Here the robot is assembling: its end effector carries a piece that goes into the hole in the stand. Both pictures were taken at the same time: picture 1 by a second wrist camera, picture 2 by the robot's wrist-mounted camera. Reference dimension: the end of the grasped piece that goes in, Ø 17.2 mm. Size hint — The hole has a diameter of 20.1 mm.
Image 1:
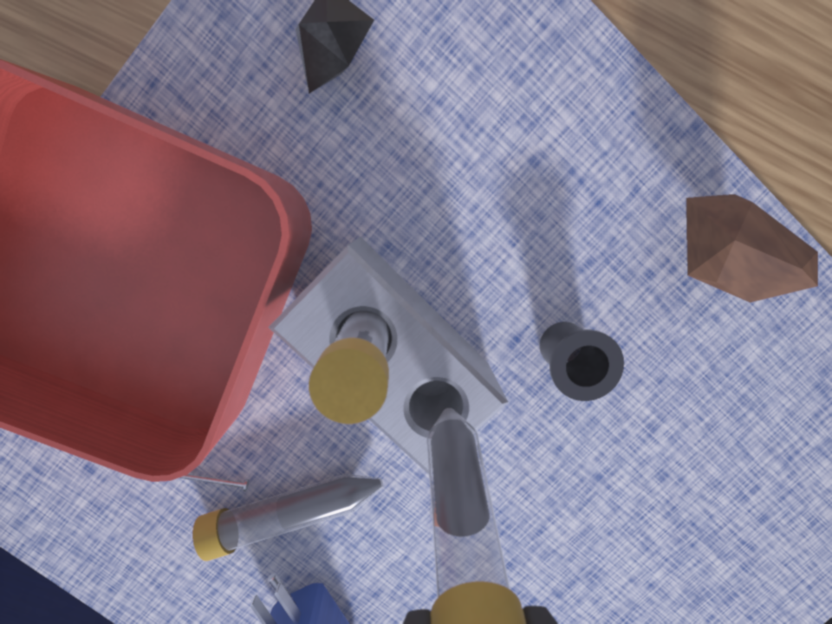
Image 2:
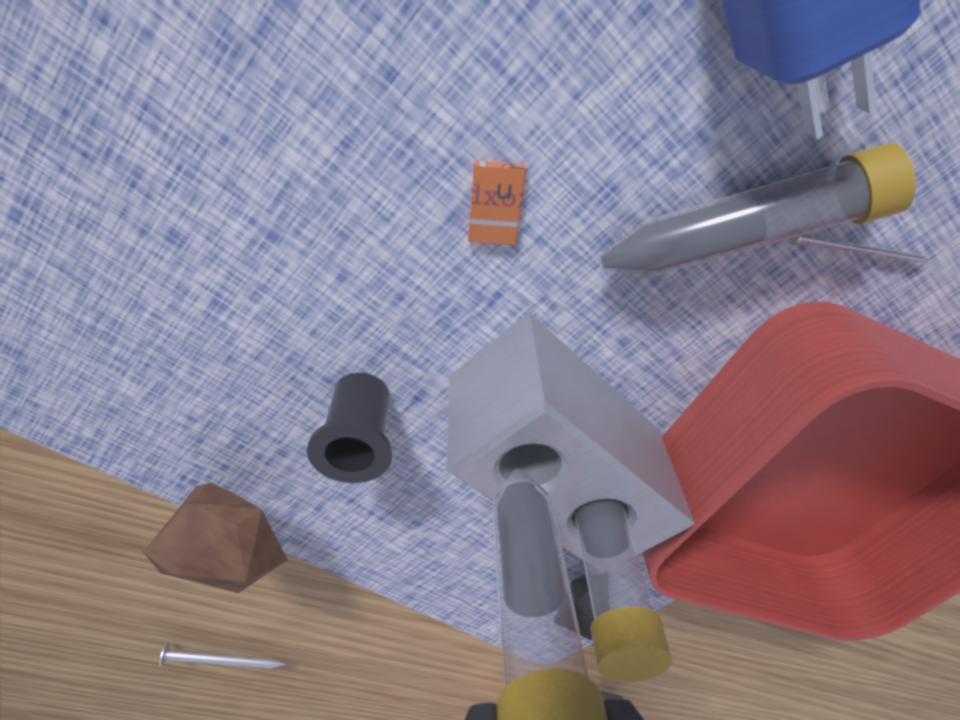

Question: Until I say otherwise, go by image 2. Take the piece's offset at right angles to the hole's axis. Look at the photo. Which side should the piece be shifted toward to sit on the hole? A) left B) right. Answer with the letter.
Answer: B
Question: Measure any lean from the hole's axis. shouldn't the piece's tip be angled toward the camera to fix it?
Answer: yes
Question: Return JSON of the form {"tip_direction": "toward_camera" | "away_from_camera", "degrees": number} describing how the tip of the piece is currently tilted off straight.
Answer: {"tip_direction": "away_from_camera", "degrees": 12.7}
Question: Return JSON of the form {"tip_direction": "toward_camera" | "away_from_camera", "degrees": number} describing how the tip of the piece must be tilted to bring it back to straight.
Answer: {"tip_direction": "toward_camera", "degrees": 12.7}
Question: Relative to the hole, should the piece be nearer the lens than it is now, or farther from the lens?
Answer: Farther
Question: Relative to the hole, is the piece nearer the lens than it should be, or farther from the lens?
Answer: Nearer
